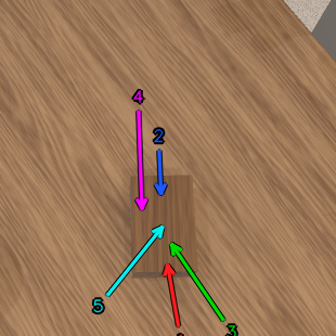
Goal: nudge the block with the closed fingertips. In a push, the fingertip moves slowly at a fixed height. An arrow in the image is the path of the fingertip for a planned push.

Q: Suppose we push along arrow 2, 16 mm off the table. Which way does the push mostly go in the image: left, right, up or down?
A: down

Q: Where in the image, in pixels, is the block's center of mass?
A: [161, 227]

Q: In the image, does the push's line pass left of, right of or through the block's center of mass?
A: Through it

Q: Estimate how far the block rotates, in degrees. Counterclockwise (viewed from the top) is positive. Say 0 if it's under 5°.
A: 0
